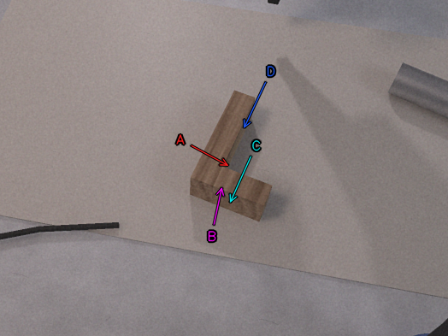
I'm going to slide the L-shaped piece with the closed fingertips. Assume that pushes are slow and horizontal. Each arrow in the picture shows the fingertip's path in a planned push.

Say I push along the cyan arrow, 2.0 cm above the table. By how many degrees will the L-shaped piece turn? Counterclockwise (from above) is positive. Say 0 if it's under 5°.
-16
